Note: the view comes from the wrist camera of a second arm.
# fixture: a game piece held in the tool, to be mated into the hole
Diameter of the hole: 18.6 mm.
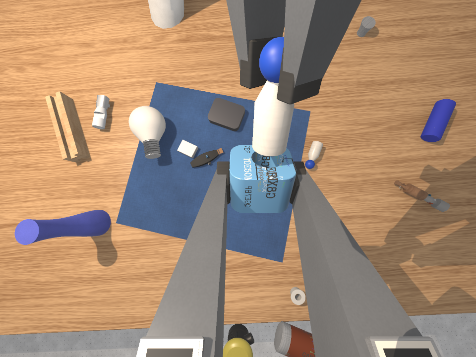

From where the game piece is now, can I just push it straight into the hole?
Yes. It's lined up and straight, so slide it straight in.
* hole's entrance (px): (267, 157)
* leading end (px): (269, 147)
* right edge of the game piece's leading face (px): (285, 148)
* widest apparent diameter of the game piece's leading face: 32 px
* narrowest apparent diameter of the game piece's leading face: 17 px
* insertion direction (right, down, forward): [0.00, 0.75, 0.66]
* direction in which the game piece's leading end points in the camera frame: [0.00, 0.75, 0.66]
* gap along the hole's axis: 6.9 mm
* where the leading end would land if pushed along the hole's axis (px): (267, 157)
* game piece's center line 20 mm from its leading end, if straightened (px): (273, 111)
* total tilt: 0.1°
